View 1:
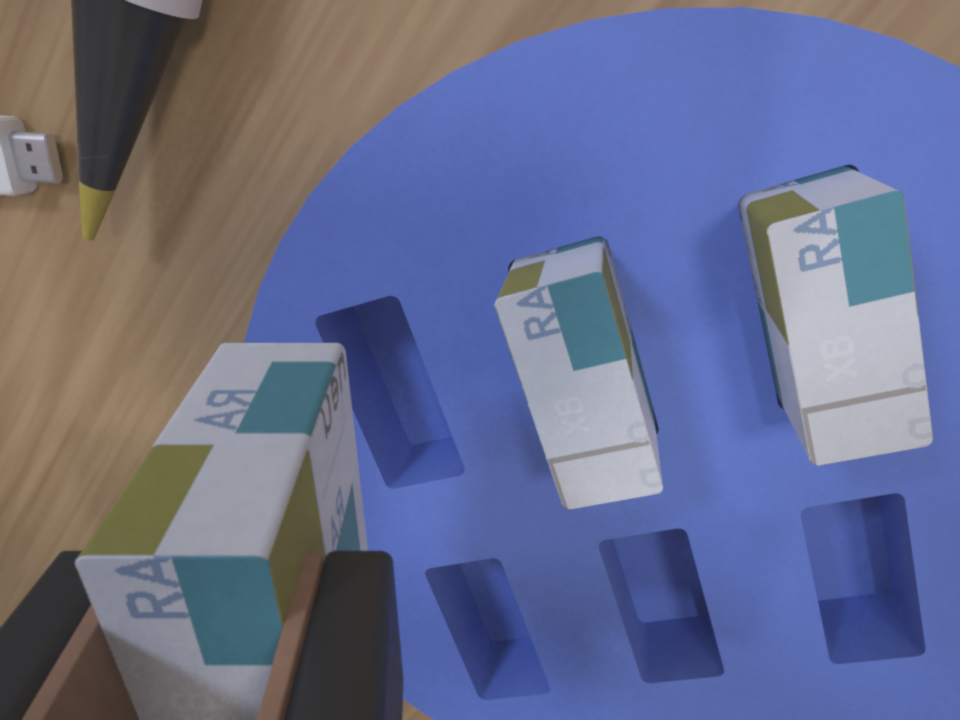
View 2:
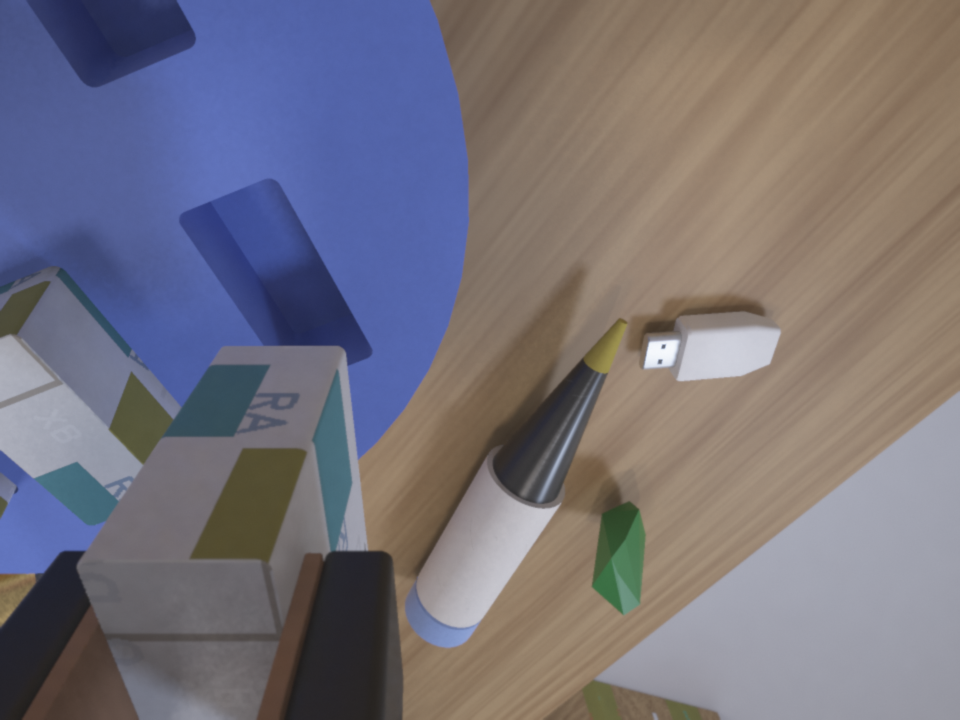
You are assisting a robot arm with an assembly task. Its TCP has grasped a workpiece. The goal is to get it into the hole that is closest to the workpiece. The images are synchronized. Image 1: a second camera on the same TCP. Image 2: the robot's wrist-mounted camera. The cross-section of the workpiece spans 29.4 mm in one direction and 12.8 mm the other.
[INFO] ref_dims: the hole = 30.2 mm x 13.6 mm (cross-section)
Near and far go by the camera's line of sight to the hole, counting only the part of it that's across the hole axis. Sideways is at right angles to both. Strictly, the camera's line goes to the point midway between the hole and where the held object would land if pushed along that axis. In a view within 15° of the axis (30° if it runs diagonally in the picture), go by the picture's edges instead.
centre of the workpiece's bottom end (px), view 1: (300, 458)
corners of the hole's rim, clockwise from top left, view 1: (312, 317), (396, 293), (467, 474), (387, 490)

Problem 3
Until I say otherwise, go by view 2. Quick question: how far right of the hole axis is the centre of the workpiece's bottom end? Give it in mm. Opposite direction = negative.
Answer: +3

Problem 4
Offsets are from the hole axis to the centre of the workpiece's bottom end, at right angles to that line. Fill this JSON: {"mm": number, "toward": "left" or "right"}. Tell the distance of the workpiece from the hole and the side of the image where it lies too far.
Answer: {"mm": 3, "toward": "right"}
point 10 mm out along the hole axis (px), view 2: (279, 332)
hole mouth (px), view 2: (284, 292)
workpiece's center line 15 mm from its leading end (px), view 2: (264, 562)
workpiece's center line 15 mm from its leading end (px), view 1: (263, 560)
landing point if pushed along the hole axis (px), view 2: (307, 326)

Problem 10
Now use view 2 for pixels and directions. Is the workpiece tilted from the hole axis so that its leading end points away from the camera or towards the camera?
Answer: away

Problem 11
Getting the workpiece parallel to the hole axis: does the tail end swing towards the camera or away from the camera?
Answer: away

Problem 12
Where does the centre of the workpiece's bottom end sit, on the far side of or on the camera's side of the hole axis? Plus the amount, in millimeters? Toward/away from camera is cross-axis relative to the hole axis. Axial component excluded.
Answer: 5 mm to the far side

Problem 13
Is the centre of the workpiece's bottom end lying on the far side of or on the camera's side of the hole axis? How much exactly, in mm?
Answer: 5 mm to the far side
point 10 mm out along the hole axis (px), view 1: (371, 431)
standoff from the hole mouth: 27 mm
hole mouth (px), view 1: (392, 398)

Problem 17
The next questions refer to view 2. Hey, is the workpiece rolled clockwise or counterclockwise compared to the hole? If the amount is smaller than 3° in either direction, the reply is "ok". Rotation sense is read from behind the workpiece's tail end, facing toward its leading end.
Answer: clockwise

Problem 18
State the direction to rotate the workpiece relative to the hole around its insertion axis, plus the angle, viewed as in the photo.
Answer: counterclockwise, 19°
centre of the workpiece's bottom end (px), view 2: (300, 460)
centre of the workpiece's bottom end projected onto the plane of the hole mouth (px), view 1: (375, 361)

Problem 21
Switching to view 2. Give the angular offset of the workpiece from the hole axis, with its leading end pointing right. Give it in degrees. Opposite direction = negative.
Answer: +11

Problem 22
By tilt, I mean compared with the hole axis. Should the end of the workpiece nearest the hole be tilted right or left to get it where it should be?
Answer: left

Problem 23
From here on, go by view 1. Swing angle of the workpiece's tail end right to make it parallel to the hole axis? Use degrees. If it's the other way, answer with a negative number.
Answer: -12
